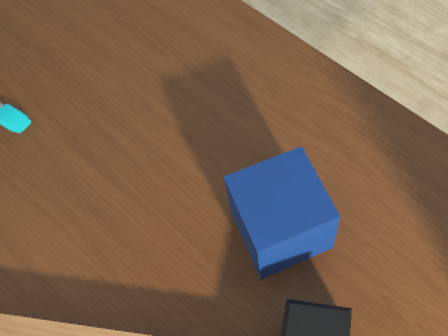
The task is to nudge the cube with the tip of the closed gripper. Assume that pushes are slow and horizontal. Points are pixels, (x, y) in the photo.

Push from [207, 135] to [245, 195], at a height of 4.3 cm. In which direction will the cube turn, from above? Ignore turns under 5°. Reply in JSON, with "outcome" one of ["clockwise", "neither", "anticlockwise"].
{"outcome": "anticlockwise"}
